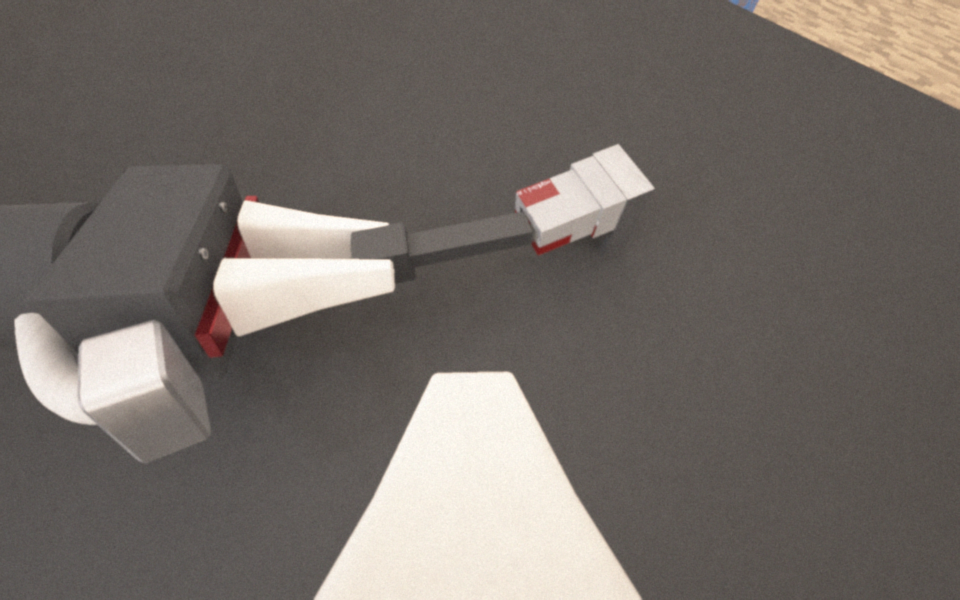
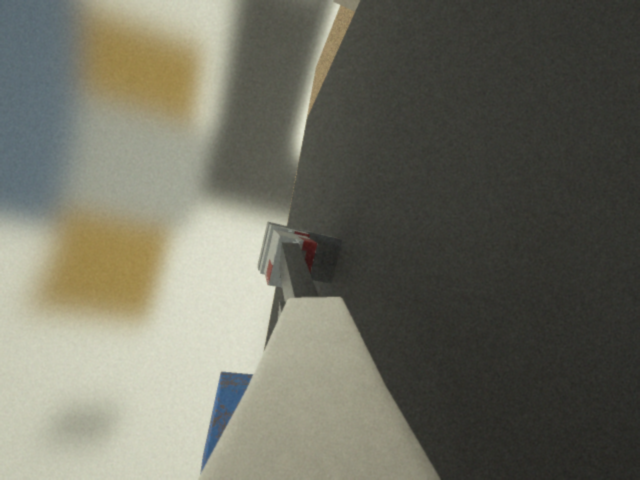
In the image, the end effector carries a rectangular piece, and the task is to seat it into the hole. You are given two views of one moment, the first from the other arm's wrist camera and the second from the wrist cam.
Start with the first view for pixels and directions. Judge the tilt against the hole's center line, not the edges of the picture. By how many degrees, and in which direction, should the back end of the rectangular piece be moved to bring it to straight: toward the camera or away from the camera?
8°, toward the camera
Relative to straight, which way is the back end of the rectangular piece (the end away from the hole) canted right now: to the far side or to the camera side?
Far side
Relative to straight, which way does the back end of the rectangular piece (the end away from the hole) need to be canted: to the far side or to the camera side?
Camera side
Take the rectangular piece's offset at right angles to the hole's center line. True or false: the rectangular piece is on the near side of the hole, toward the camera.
True
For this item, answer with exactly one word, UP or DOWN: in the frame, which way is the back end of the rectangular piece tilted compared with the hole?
UP
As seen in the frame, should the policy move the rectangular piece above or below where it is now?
Above
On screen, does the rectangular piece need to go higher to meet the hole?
Yes
